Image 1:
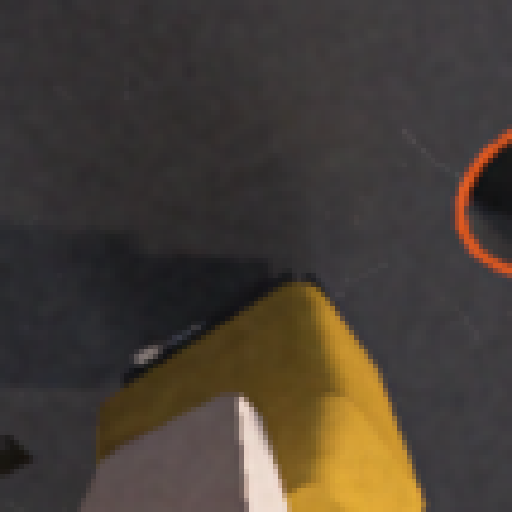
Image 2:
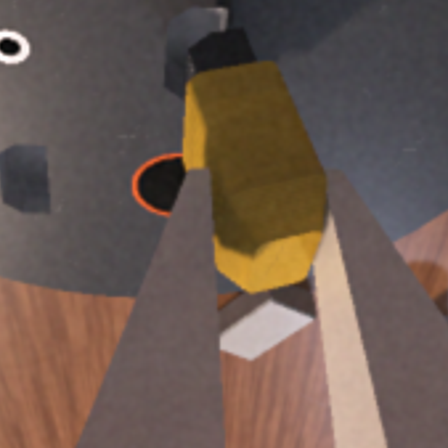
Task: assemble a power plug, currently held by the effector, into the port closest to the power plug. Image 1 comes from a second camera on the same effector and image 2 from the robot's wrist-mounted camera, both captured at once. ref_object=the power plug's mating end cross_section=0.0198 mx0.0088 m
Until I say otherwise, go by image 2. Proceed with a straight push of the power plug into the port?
No. Swing the power plug's rear end 14 degrees to the left and 10 degrees toward the viewer, pivoting on its leading end. Roll it 3 degrees clockwise, as seen from its rear end. Move the power plug 3 mm to the left. Then guide it straight in.
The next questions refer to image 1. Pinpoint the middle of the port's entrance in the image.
(243, 344)
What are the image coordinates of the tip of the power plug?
(230, 354)
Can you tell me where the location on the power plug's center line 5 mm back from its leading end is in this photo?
(234, 378)
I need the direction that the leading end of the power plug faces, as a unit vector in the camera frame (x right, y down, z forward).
[-0.01, -0.45, 0.89]
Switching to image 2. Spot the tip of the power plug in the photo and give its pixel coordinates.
(211, 71)
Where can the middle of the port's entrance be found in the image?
(193, 56)
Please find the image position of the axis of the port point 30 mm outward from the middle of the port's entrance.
(197, 192)
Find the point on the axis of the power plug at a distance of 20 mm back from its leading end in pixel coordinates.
(248, 169)
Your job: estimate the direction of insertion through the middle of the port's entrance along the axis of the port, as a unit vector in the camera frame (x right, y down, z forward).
[-0.03, -0.70, 0.71]
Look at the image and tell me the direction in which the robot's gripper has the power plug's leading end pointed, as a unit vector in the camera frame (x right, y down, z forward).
[-0.28, -0.78, 0.56]
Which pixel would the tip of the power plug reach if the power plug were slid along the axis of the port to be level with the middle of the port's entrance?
(210, 56)
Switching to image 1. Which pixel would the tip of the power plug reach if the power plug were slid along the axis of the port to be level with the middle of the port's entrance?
(227, 328)
